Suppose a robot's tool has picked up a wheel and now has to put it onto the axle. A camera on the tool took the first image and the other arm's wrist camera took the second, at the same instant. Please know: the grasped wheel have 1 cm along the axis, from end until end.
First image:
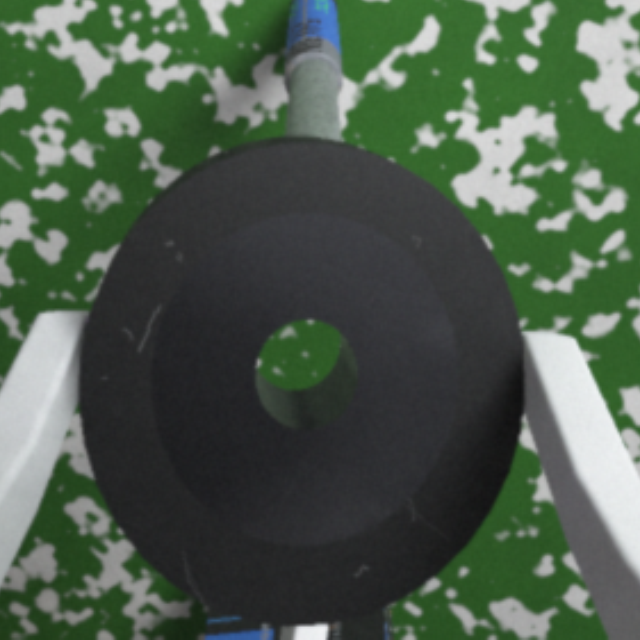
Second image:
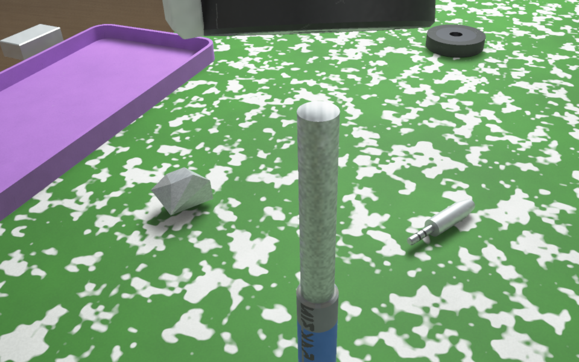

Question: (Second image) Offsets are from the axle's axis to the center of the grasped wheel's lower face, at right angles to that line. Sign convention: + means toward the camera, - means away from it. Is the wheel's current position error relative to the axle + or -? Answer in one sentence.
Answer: The error is +.
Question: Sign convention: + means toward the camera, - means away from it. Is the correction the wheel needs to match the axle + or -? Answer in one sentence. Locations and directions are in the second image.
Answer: The correction is -.
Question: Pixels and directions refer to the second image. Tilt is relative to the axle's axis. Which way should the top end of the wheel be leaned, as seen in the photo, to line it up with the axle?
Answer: Right
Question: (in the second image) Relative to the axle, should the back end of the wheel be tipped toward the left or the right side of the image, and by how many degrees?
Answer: Toward the right side, 2 degrees
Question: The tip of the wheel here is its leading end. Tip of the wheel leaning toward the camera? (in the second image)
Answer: Yes
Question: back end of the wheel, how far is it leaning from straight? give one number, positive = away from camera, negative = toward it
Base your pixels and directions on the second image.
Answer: +21°
